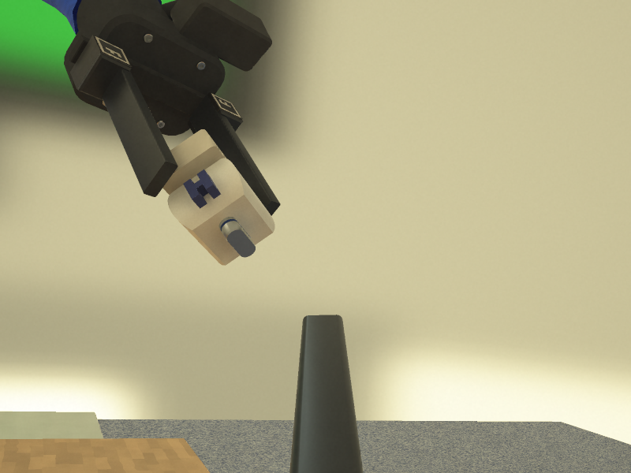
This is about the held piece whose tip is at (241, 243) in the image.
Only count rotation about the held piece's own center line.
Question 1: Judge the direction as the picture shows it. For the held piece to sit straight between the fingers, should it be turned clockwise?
no
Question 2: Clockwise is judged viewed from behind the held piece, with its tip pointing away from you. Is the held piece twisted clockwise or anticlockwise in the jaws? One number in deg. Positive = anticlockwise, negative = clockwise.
25
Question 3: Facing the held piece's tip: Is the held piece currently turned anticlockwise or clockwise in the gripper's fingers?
clockwise
